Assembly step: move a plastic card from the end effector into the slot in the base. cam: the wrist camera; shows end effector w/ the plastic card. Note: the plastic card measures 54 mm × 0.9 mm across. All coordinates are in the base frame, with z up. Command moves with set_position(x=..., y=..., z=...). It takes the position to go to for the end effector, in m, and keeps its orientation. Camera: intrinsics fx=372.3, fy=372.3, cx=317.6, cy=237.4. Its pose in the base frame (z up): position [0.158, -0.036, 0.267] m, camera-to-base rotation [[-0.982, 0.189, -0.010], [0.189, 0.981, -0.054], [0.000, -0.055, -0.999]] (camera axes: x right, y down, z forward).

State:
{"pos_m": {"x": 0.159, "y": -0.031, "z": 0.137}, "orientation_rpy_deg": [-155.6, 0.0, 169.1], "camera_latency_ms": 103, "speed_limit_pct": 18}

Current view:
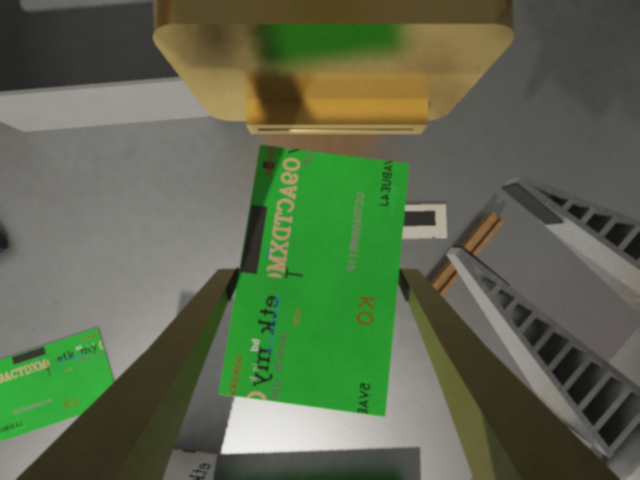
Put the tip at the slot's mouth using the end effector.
set_position(x=0.157, y=-0.039, z=0.140)
